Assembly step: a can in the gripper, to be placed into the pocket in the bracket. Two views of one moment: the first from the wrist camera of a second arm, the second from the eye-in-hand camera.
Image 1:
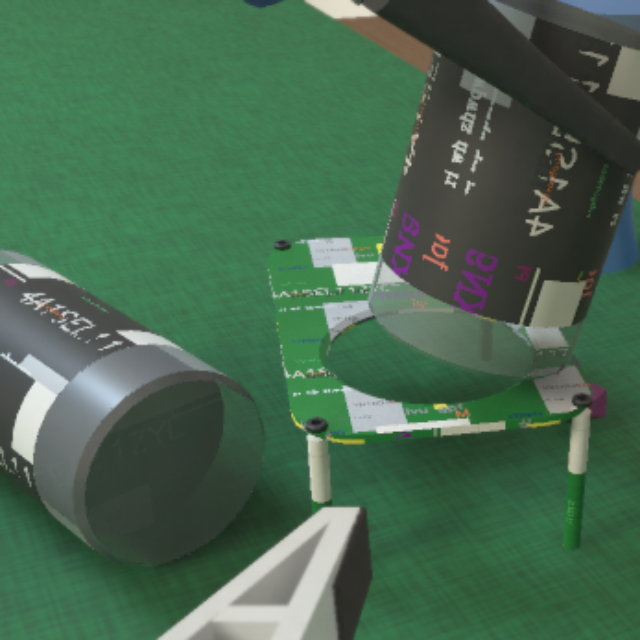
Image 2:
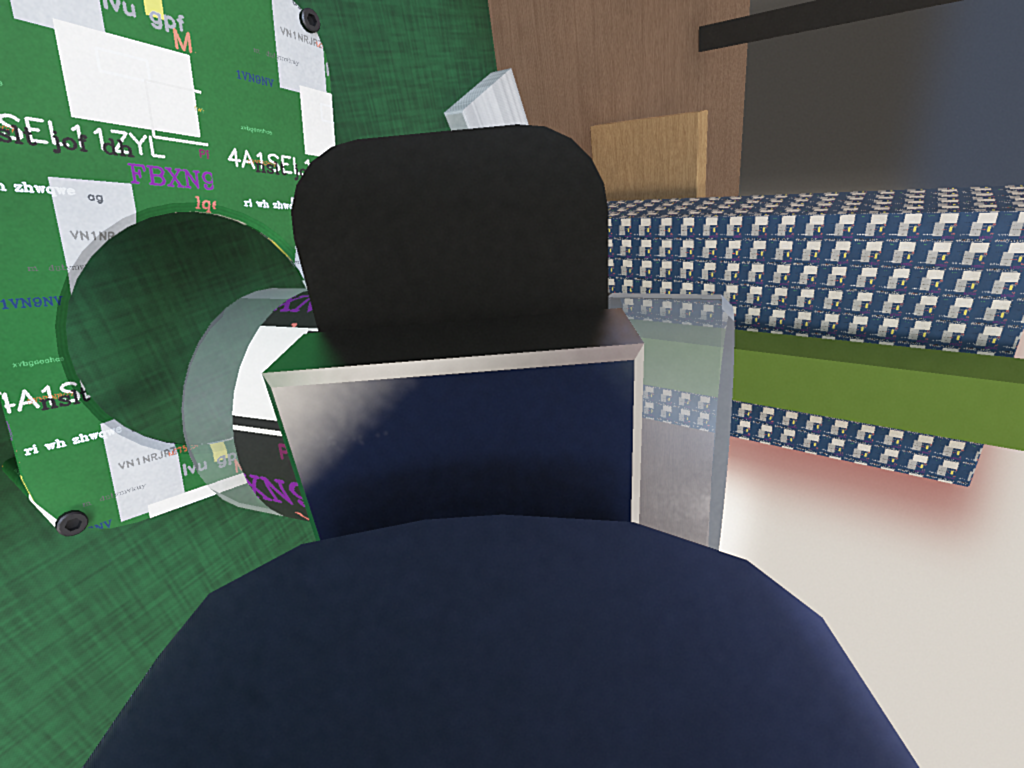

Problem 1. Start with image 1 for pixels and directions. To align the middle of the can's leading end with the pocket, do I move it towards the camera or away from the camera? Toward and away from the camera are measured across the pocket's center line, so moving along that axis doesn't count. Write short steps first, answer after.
Image 1: leading end at (469, 333), pocket at (431, 348)
Image 2: leading end at (278, 398), pocket at (216, 333)
Let g be the gap along the axis, d the offset away from image 1's camera, and s the offset to the right in image 1
s ≈ 10.5 mm
In image 1 it looks 4.2 mm out along the axis: 0.88 g + 0.47 d - 0.01 s = 4.2
In image 2 it looks 12.8 mm across the axis (down is positive): -0.98 d - 0.17 s = 12.8
Solving: g = 12.8 mm, d = -14.9 mm
Final answer: away
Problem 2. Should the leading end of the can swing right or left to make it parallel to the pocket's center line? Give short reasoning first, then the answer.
Leading end at (469, 333)
50 mm back along its center line: (524, 155)
If it were straight, that would be at (471, 151)
The difference has a component of 53.1 px right
At about 4.02 px/mm, that's 53.1 / 4.02 = 13.2 mm
Its tail end leans asin(13.2 / 50) = 15° that way, so its leading end points left
Final answer: right
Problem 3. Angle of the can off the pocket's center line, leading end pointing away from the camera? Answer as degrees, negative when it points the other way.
-5
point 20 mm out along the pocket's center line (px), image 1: (430, 284)
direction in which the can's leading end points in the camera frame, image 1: [-0.32, 0.85, 0.41]
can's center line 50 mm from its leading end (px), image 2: (451, 416)
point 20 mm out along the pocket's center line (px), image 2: (257, 342)
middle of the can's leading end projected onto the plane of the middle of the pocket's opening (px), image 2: (253, 389)
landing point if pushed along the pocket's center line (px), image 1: (468, 374)
